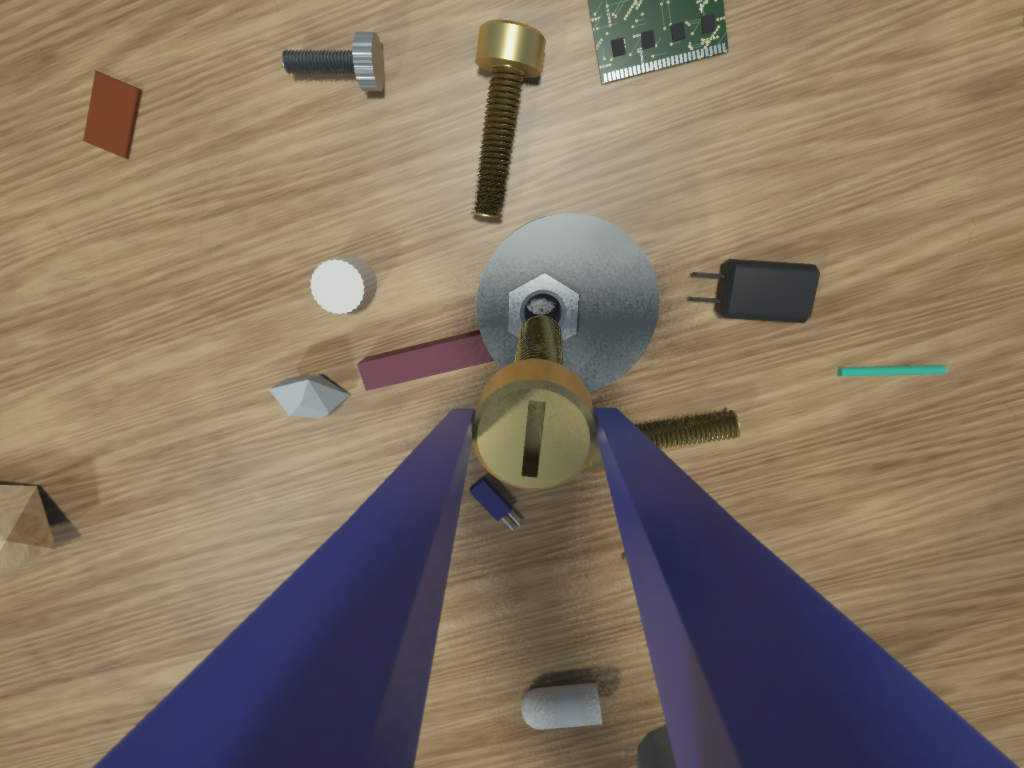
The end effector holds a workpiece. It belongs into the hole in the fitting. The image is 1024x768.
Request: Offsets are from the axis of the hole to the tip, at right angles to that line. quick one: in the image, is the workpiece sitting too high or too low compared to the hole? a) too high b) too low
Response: b
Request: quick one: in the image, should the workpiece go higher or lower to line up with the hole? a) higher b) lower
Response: a
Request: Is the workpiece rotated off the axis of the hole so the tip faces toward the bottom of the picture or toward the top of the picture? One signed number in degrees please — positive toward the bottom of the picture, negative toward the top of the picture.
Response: -7
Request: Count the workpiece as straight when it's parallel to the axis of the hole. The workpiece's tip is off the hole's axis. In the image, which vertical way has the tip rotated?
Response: Up
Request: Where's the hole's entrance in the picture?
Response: (543, 313)
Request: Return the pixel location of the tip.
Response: (540, 334)
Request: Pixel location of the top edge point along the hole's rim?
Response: (543, 294)
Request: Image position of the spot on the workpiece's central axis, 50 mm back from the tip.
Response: (536, 388)
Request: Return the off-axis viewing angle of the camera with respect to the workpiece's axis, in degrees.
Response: 18°
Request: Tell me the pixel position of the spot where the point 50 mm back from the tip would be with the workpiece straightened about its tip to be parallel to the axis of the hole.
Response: (544, 369)
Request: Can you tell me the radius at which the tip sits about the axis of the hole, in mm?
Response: 2.3 mm
